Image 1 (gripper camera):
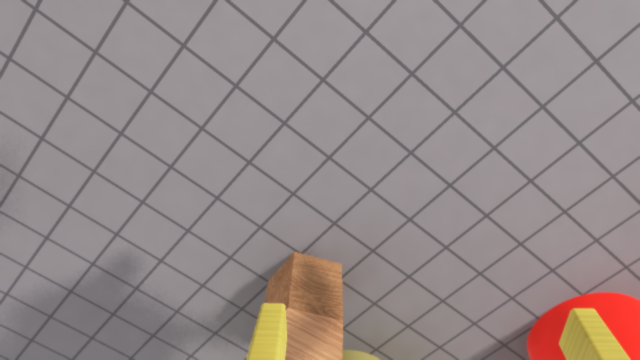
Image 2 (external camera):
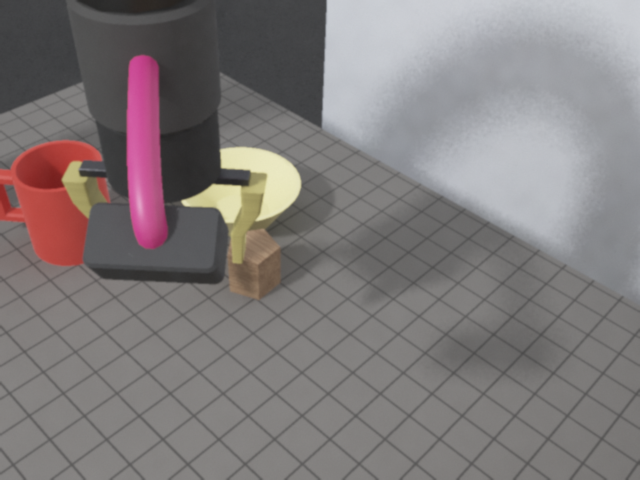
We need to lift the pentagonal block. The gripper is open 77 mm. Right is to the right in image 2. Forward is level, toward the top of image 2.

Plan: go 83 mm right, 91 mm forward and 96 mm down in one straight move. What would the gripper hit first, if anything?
The pentagonal block
